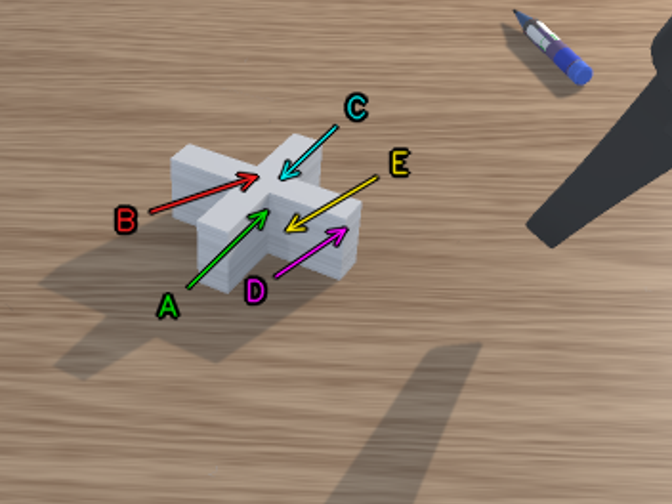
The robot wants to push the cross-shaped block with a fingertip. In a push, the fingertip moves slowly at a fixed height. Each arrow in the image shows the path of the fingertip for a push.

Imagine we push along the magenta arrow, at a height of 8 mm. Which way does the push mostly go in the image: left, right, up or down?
right

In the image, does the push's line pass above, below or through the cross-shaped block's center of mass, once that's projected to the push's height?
Below it

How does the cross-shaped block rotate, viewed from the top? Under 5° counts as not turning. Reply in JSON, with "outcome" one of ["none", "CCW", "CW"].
{"outcome": "CCW"}
